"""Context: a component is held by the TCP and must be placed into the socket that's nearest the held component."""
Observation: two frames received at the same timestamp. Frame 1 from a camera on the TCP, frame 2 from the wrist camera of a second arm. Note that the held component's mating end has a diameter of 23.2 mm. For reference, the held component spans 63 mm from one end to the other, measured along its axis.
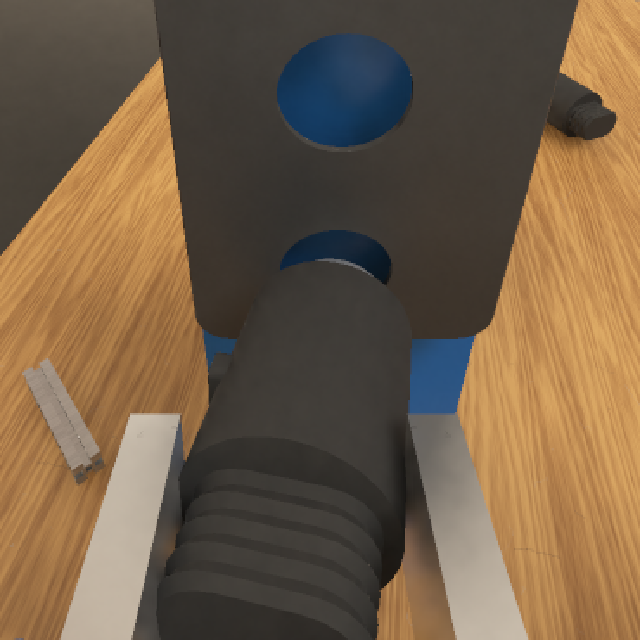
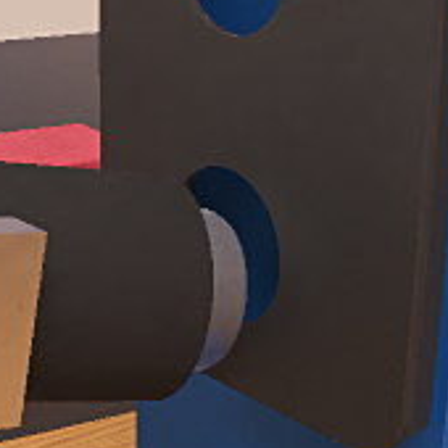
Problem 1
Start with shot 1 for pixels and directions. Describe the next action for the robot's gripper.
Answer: Tilt the component's rear end 10.7° right and 12.5° to the far side, pivoting on its tip. Shift the component 1 mm right and 6 mm to the near side. Then slide it straight in.
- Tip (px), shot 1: (335, 303)
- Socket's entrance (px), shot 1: (335, 271)
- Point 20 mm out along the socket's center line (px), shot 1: (342, 354)
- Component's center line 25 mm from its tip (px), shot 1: (314, 395)
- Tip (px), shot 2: (205, 289)
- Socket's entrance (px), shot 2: (223, 245)
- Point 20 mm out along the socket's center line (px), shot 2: (112, 274)
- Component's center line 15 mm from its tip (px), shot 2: (112, 286)
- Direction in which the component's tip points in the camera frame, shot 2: [0.89, 0.05, 0.45]
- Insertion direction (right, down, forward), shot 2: [0.80, -0.20, 0.56]
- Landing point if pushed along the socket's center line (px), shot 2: (222, 285)
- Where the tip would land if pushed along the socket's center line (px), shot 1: (334, 291)

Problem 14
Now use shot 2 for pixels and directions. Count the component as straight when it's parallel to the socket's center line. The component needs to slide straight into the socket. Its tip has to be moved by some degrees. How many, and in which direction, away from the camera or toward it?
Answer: 5.9 degrees, away from the camera.
